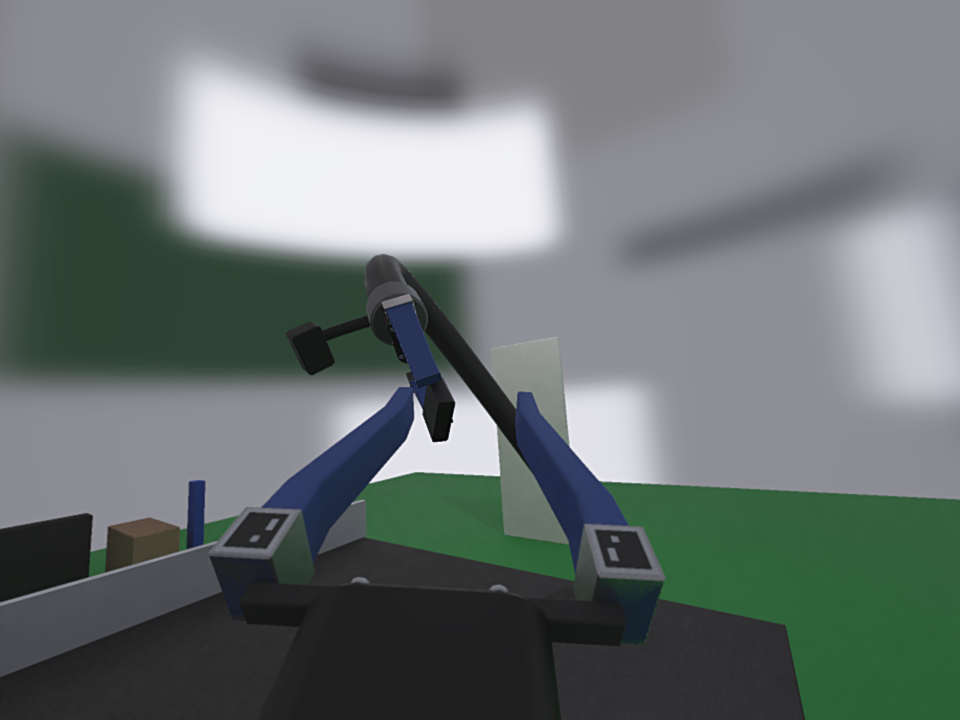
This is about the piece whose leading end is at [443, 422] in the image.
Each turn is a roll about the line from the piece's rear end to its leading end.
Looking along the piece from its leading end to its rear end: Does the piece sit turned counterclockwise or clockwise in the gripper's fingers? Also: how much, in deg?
21° clockwise
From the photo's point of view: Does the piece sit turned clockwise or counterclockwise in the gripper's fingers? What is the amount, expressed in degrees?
21° clockwise
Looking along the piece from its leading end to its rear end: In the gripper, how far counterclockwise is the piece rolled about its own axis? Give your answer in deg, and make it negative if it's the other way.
-21
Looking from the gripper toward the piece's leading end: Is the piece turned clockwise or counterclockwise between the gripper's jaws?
Counterclockwise
